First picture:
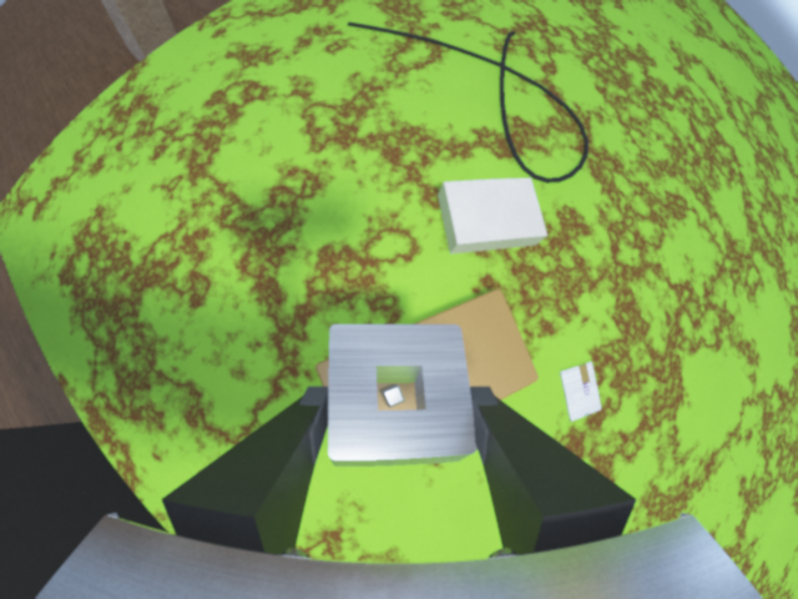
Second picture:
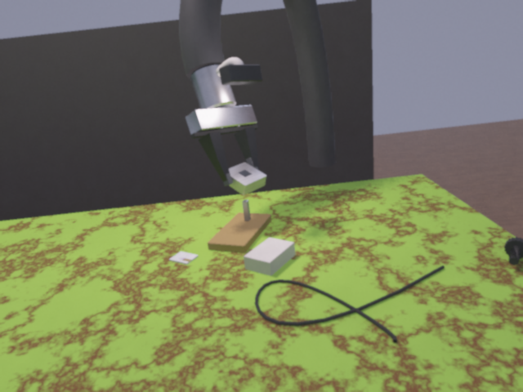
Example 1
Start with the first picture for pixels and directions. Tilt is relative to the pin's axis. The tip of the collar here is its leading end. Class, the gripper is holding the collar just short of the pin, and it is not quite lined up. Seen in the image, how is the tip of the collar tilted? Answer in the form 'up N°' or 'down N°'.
down 20.6°

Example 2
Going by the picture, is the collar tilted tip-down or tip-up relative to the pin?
tip-down

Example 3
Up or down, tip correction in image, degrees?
Up 20.6°

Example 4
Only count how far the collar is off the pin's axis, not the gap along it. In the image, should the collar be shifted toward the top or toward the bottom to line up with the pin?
Toward the top

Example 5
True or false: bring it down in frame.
False

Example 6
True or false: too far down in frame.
True

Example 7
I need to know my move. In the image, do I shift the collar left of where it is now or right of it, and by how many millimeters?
Right of it, 2.0 mm

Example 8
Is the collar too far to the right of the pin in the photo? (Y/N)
N

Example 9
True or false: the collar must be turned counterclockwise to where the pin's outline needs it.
True

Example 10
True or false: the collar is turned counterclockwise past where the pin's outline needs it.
False
